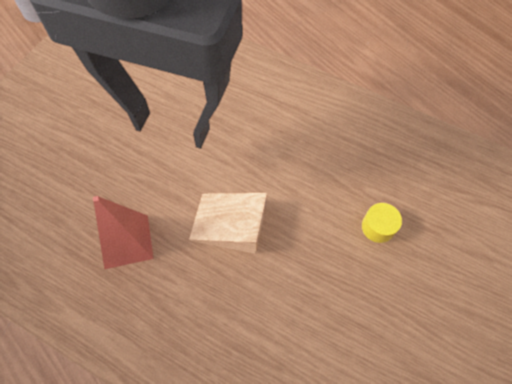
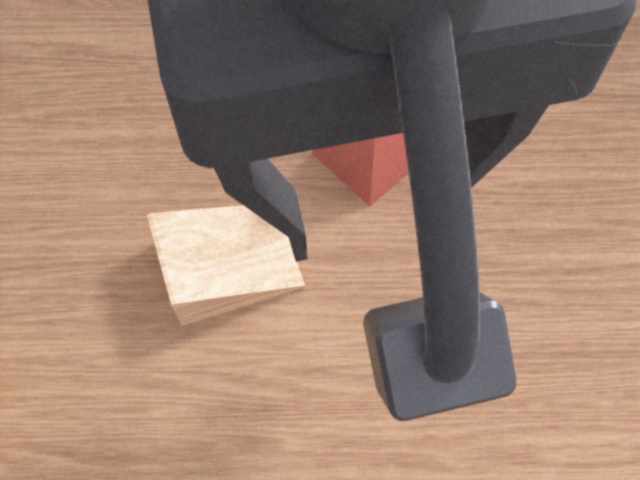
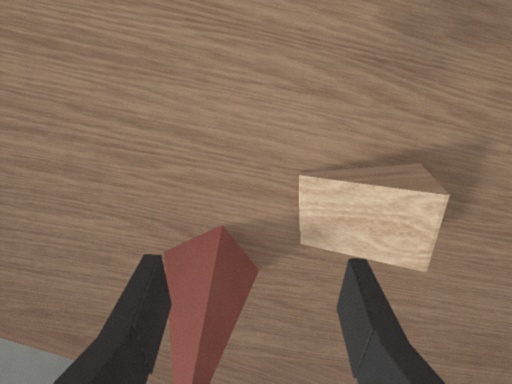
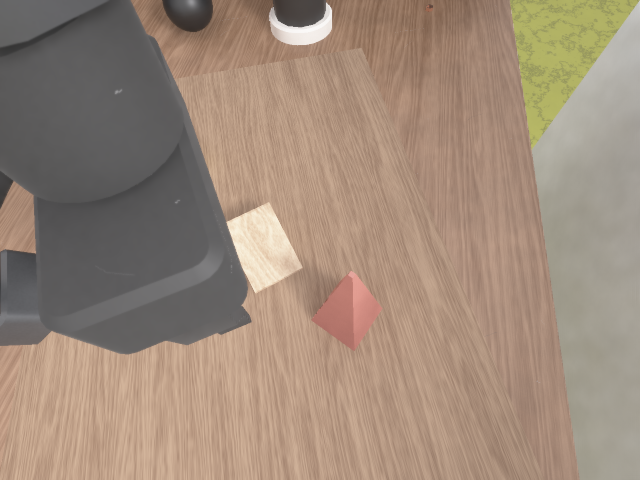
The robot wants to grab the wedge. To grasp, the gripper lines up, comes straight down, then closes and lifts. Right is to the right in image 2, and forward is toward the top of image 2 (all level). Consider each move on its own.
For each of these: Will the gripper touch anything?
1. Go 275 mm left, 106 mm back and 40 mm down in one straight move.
No.
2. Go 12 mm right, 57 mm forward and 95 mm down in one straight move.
Yes.
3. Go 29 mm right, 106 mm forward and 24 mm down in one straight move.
Yes.
